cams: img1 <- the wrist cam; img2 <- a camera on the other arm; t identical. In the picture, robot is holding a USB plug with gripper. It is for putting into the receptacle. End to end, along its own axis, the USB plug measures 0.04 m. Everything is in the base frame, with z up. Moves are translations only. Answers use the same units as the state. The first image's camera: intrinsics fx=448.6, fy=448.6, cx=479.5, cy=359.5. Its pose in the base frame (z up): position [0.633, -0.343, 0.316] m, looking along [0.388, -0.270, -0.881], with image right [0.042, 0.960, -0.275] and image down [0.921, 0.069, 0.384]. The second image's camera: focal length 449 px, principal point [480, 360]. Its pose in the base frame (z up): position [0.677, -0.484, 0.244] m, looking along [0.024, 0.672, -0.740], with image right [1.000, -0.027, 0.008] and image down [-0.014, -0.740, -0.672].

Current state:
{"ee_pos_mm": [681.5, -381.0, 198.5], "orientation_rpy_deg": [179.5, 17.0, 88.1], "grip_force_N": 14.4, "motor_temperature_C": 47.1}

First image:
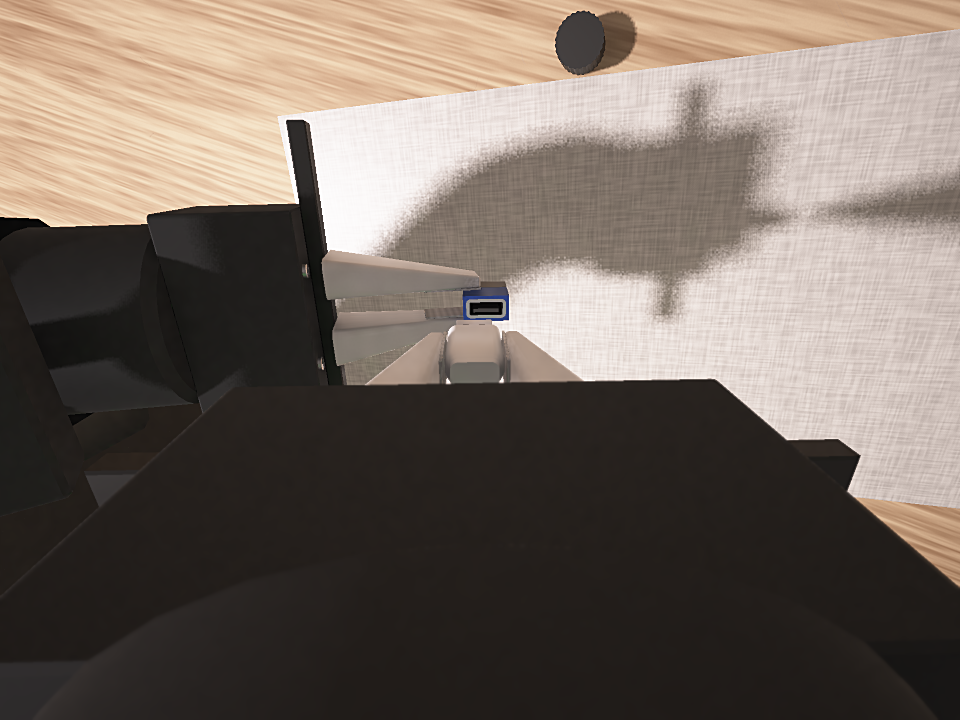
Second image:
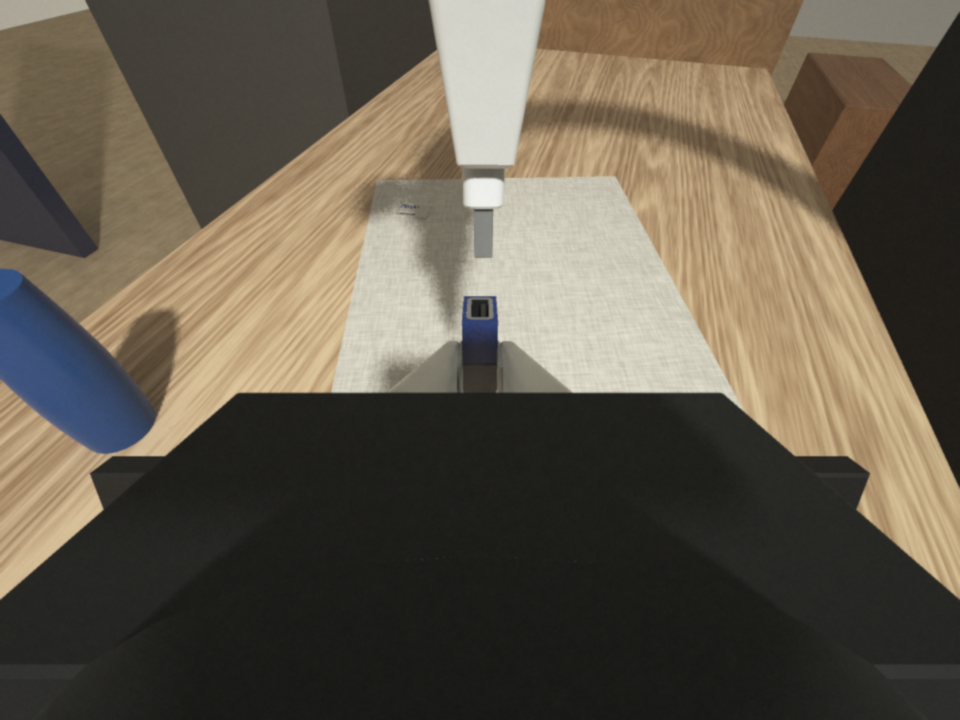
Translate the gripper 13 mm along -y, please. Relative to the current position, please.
[0.0, -13.0, 0.0]
